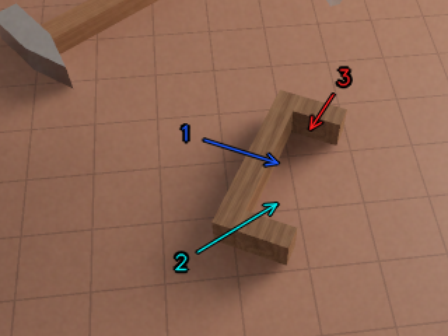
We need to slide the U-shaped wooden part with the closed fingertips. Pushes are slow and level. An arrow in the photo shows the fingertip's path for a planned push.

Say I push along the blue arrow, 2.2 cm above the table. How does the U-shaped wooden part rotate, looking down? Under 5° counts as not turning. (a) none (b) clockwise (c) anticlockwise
a

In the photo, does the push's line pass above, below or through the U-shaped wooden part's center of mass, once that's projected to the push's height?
Through it

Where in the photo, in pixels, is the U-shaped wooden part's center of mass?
(271, 168)

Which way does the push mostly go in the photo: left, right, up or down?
right

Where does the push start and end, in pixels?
From (204, 139) to (277, 163)
